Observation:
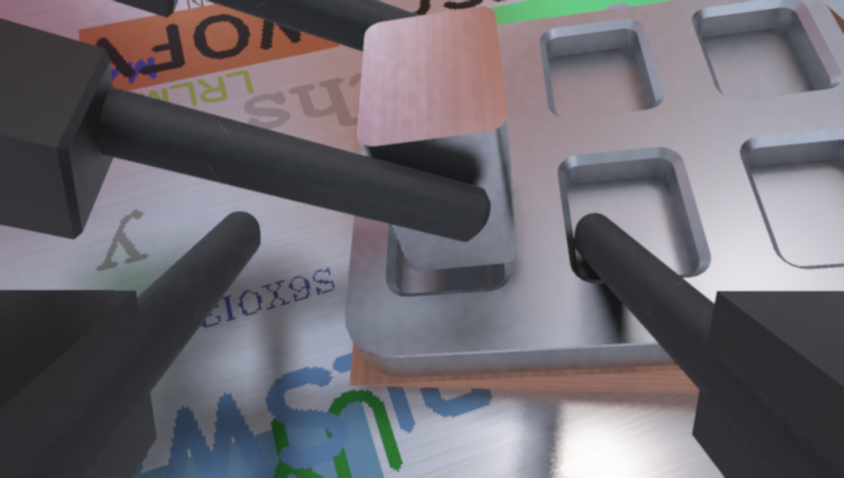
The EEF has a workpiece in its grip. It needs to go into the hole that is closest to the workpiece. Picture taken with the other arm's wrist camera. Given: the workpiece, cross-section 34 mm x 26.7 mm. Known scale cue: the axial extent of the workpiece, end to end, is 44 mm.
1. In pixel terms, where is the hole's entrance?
(447,226)
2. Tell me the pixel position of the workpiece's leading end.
(459,208)
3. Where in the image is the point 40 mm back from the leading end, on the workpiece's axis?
(433,88)
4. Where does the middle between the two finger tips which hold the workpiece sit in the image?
(478,132)
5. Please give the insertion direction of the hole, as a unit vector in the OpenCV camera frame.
[0.18, 0.54, 0.83]
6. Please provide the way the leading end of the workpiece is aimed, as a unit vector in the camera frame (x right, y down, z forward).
[0.18, 0.54, 0.82]
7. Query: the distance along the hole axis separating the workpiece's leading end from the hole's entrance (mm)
5.5 mm
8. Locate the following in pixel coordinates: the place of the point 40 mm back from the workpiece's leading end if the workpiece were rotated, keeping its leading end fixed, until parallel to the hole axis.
(433,88)
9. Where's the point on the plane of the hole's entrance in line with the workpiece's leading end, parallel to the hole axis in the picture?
(462,220)
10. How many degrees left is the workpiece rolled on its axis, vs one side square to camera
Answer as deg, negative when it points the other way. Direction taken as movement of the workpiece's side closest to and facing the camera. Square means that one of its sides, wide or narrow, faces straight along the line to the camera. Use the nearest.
8
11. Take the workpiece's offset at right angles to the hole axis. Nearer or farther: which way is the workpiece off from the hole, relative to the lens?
Farther
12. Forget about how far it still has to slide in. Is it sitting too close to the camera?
No
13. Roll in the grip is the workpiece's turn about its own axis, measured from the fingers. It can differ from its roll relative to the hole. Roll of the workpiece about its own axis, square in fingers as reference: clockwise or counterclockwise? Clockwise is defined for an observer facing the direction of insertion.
counterclockwise
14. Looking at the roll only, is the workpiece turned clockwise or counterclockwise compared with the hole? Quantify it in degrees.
counterclockwise, 1°
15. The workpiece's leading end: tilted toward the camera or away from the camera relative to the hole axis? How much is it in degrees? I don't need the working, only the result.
0°
